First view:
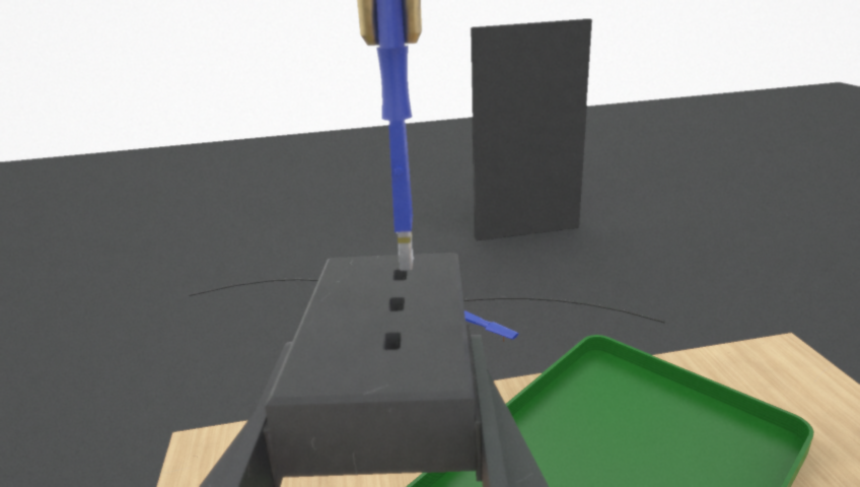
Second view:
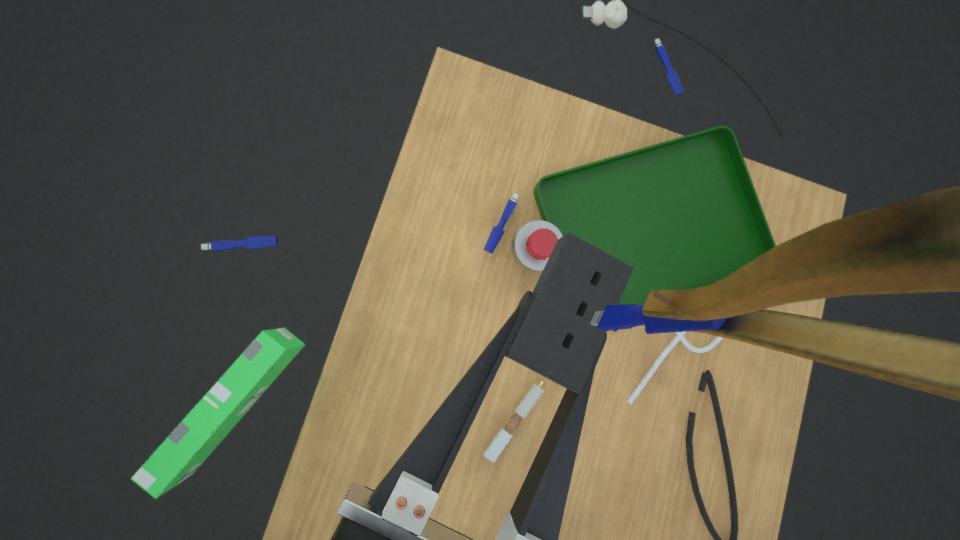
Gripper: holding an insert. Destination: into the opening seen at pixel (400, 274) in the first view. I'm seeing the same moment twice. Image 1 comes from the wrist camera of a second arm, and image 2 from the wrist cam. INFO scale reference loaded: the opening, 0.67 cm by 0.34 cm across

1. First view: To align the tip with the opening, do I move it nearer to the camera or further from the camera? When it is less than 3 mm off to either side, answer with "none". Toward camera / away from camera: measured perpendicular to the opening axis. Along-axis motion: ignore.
further

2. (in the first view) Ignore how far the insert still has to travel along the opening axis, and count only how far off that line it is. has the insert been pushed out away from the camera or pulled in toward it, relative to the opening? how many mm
pulled in toward the camera, 19.5 mm

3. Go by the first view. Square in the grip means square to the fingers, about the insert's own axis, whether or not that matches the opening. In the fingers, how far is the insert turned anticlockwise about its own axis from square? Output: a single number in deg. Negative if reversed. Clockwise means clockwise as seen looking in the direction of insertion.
0
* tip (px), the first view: [406, 264]
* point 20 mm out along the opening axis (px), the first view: [394, 195]
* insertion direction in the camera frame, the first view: [0.05, 0.93, 0.36]
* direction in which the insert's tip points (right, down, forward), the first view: [0.05, 0.93, 0.37]
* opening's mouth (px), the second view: [595, 278]
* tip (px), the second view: [595, 318]
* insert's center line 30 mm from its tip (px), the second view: [633, 316]
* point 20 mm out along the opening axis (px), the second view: [617, 271]
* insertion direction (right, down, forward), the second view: [-0.14, 0.16, 0.98]
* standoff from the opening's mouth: 10.8 mm
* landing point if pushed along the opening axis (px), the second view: [584, 319]
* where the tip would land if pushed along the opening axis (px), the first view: [409, 311]
